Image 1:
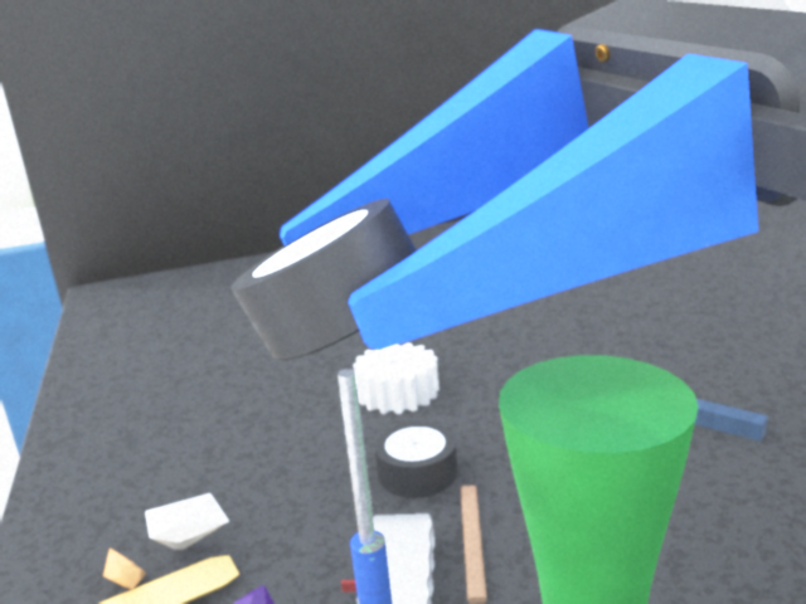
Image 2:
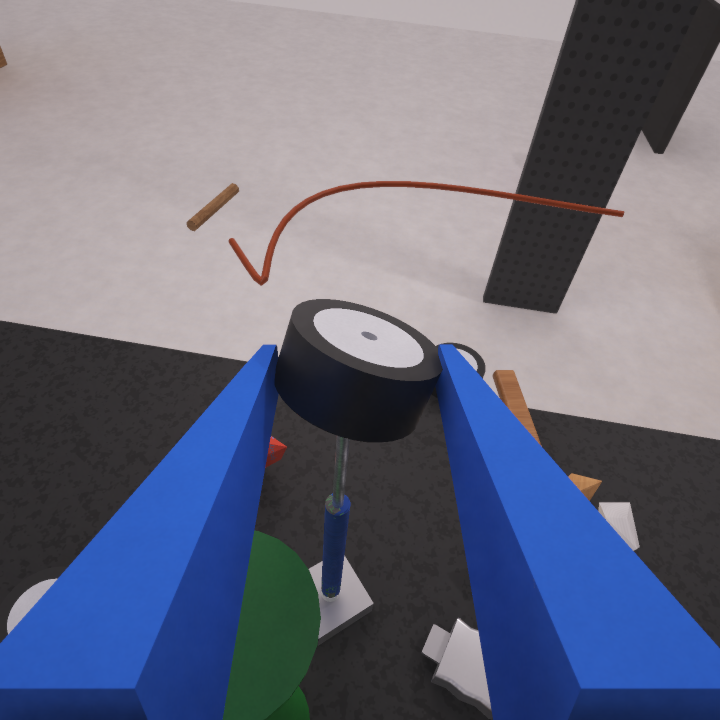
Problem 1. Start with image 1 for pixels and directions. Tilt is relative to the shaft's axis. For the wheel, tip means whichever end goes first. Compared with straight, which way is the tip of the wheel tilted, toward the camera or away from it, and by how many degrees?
Toward the camera, 8.8°

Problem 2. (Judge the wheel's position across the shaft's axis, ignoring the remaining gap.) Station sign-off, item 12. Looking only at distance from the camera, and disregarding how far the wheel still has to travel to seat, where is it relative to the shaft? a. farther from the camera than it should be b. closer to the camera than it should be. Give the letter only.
a

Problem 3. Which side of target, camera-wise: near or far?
Far.

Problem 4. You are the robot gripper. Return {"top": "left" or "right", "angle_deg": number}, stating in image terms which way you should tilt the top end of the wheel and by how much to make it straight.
{"top": "right", "angle_deg": 22.3}

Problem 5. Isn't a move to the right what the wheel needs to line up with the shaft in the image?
No

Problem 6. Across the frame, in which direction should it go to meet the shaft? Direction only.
left
